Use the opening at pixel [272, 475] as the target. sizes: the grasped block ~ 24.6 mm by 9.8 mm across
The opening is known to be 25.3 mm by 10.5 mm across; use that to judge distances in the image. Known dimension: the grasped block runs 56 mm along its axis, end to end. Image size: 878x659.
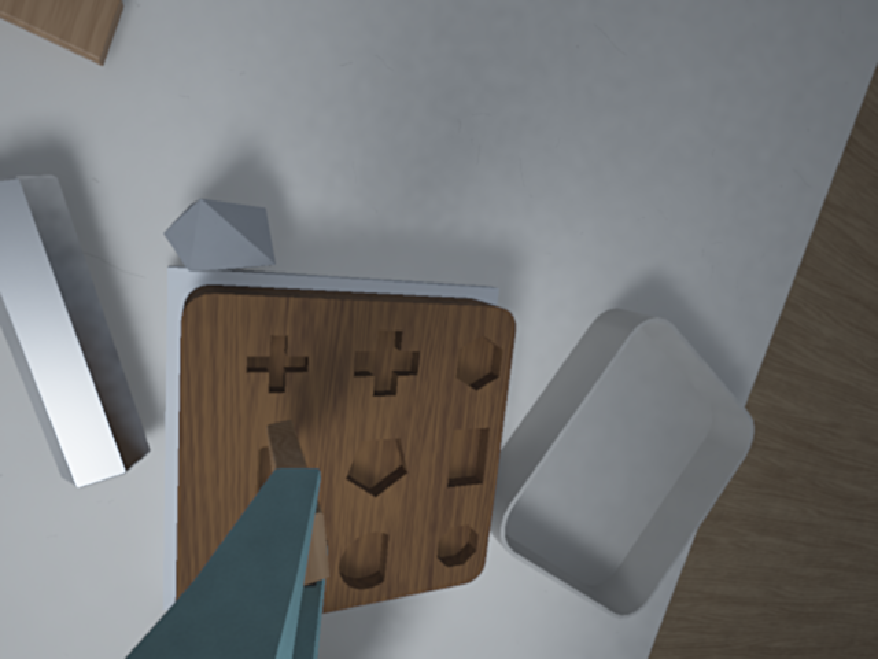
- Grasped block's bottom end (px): (282, 449)
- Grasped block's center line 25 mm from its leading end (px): (293, 488)
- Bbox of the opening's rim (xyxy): [258, 446, 286, 504]
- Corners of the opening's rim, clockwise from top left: (260, 448), (286, 446), (283, 501), (258, 504)
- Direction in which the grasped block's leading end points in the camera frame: [-0.40, -0.33, 0.86]
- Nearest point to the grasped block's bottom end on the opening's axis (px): (278, 497)
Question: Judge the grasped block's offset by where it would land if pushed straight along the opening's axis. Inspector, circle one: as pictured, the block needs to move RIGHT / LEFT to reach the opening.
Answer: Left
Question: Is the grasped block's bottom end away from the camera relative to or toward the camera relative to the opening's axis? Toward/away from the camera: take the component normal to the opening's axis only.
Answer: Toward
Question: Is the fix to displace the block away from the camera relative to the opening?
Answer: Yes
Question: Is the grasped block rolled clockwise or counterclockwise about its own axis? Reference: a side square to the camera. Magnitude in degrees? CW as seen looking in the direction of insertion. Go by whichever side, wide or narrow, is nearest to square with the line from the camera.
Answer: 6° clockwise
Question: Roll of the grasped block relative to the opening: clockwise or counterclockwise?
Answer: Counterclockwise
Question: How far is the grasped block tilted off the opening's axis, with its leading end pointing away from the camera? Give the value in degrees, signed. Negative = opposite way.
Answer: -7
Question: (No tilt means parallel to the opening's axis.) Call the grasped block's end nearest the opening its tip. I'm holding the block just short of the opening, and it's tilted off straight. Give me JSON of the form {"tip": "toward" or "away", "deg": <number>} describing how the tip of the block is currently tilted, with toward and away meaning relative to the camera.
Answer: {"tip": "toward", "deg": 7}
